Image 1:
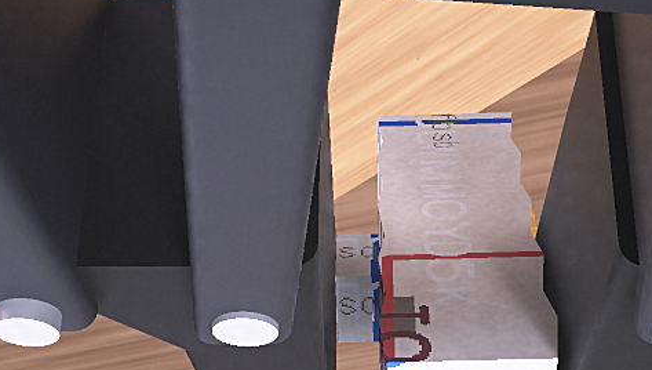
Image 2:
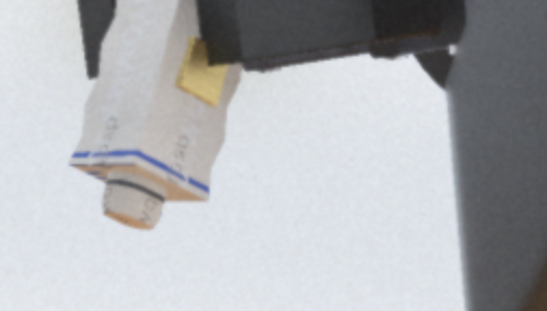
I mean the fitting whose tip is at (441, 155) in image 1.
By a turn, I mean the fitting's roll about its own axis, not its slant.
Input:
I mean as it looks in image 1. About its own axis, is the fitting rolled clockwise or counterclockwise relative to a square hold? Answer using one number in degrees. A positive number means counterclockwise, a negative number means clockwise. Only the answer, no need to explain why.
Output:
2
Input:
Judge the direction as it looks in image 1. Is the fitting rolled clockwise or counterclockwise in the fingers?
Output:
counterclockwise
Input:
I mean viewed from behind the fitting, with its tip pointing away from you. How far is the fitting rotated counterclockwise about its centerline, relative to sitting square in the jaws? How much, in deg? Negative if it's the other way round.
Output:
2
